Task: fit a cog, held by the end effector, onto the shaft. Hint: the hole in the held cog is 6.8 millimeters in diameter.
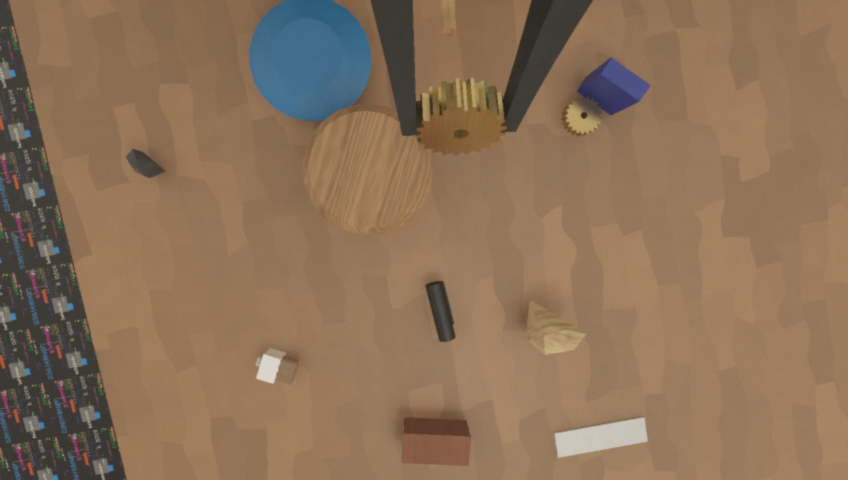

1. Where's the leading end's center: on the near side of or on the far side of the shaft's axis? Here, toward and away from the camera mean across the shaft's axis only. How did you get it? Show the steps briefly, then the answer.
Leading end at [458, 107], shaft at [448, 34]
Gap along the axis ≈ 27.3 mm
Pushed straight on, it lands at [456, 36]
Its miss has a component of 2.9 px to the far side
Scale that way ≈ 1.09 px/mm
Offset = 2.9 / 1.09 = 2.7 mm
Answer: Far side
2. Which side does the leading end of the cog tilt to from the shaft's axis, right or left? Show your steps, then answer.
Leading end at [458, 107]
10 mm back along its center line: [460, 129]
If it were straight, that would be at [459, 133]
The difference has a component of 0.9 px right
At about 2.52 px/mm, that's 0.9 / 2.52 = 0.4 mm
Its back end leans asin(0.4 / 10) = 2° that way, so its leading end points left
Answer: Left
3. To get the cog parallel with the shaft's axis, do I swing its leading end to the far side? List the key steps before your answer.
If it were straight, the cog would be seen about 77° from end-on
It's seen about 56° from end-on
Its back end leans 77 - 56 = 21° to the near side, so its leading end points to the far side
Answer: No
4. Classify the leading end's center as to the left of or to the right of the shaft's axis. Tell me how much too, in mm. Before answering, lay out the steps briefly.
Leading end at [458, 107], shaft at [448, 34]
Gap along the axis ≈ 27.3 mm
Pushed straight on, it lands at [456, 36]
Its miss has a component of 7.6 px right
Scale that way ≈ 2.57 px/mm
Offset = 7.6 / 2.57 = 3.0 mm
Answer: Right, 3.0 mm
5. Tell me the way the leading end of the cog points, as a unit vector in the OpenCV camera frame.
[-0.04, -0.96, 0.27]
